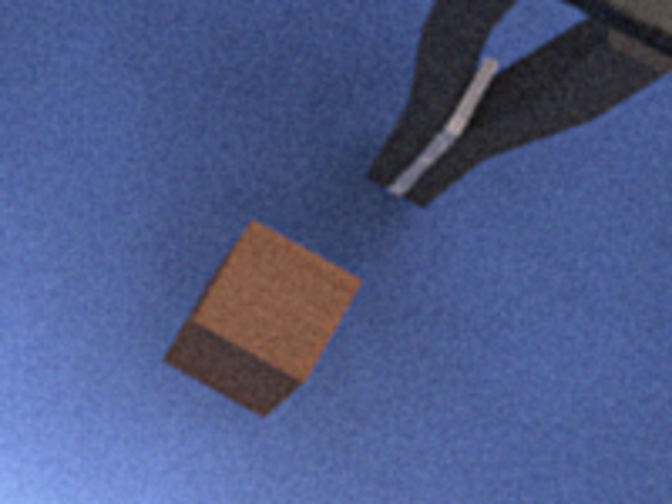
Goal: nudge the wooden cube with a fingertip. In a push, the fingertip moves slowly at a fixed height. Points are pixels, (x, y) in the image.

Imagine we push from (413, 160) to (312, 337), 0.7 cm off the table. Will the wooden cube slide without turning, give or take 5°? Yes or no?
No

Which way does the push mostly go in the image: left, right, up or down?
down
